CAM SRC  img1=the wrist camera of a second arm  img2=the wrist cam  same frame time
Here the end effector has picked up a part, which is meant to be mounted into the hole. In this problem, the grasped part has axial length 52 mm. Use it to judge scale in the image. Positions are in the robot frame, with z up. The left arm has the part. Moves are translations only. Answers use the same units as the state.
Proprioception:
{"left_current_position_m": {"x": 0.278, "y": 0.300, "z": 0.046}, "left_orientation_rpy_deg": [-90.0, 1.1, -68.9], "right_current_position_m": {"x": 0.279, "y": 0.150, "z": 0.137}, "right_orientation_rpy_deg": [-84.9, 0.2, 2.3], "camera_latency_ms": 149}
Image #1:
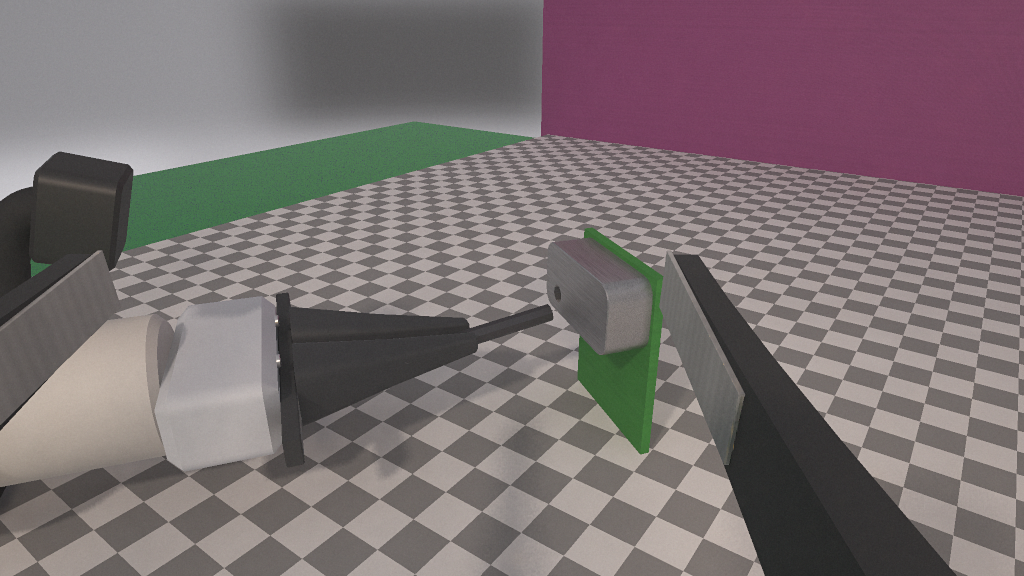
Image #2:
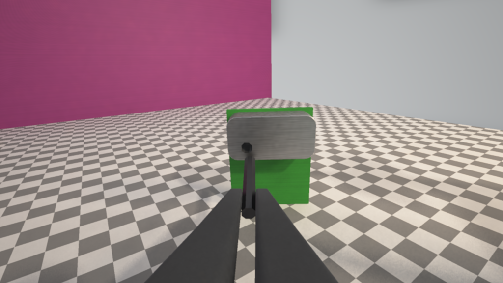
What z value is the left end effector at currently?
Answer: 0.046
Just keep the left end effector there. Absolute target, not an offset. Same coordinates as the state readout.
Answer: {"x": 0.278, "y": 0.300, "z": 0.046}
